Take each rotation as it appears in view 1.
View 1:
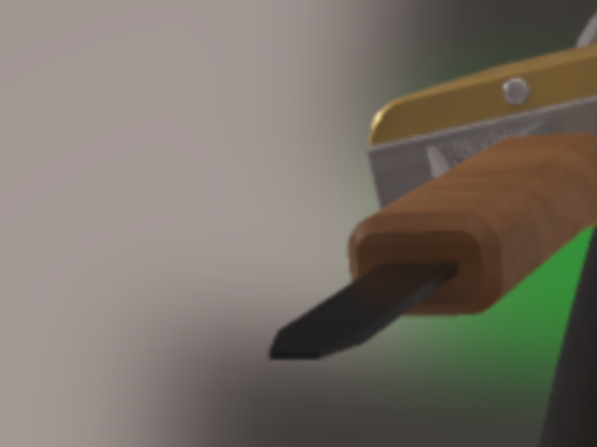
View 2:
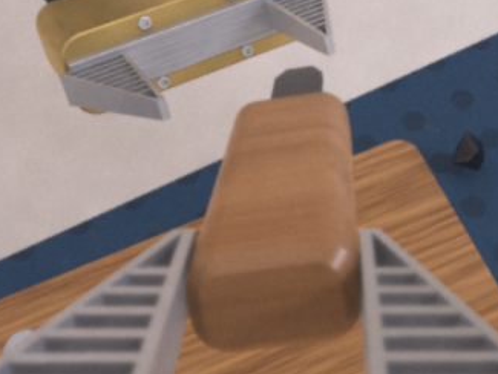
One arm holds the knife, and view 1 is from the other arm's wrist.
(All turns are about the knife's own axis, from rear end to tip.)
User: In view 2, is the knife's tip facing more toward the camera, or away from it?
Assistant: Away
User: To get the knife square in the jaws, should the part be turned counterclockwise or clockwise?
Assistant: Counterclockwise
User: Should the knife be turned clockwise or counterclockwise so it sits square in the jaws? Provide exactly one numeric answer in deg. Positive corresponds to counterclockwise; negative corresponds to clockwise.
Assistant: 9
